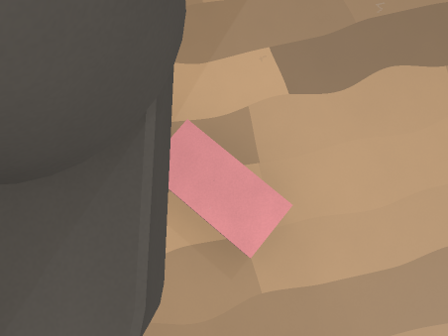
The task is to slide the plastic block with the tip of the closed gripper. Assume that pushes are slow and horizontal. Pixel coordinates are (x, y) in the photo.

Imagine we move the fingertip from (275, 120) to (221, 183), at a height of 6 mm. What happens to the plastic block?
It slides along with almost no turn.
